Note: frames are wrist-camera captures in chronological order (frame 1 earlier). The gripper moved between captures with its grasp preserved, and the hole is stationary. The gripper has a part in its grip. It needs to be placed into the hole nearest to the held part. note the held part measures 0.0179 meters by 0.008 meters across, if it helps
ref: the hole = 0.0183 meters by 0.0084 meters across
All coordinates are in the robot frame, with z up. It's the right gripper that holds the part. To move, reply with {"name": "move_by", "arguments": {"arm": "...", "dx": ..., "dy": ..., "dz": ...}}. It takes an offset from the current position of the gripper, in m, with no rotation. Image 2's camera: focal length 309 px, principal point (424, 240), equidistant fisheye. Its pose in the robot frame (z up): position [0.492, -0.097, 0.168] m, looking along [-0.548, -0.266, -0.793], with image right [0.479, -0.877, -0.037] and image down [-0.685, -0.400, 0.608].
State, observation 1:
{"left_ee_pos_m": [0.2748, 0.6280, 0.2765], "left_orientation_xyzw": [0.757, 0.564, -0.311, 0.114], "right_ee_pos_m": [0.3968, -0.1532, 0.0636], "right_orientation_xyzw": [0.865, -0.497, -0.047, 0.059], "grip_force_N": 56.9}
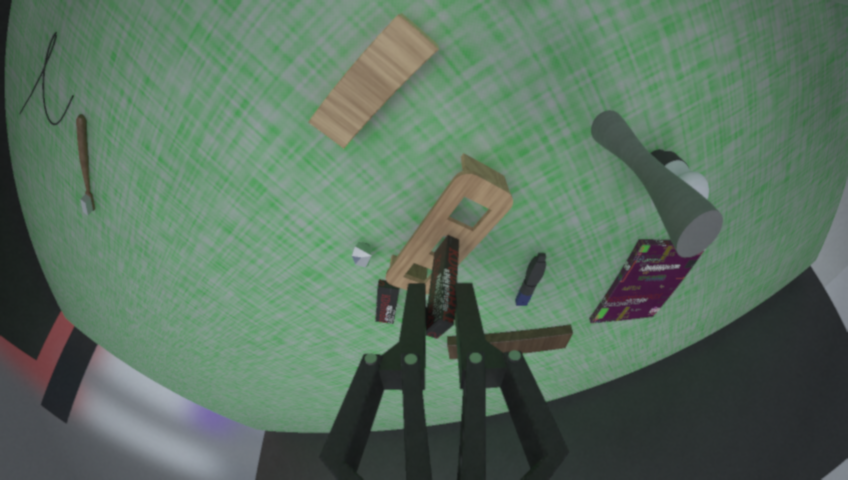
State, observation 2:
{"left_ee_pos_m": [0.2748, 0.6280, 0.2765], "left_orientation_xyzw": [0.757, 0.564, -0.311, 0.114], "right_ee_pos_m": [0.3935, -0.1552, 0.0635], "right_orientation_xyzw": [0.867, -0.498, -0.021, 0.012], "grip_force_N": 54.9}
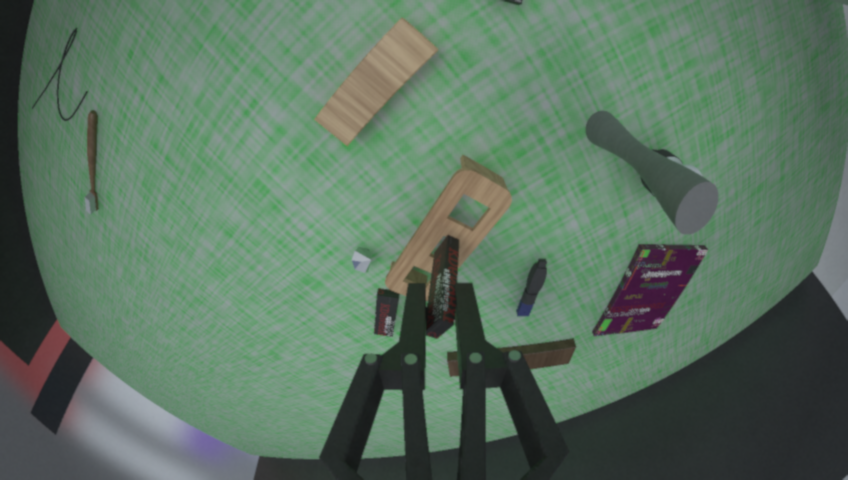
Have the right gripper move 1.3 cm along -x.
{"name": "move_by", "arguments": {"arm": "right", "dx": -0.0130, "dy": 0.0000, "dz": 0.0000}}
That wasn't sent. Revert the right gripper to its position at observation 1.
{"name": "move_by", "arguments": {"arm": "right", "dx": 0.0033, "dy": 0.0020, "dz": 0.0001}}
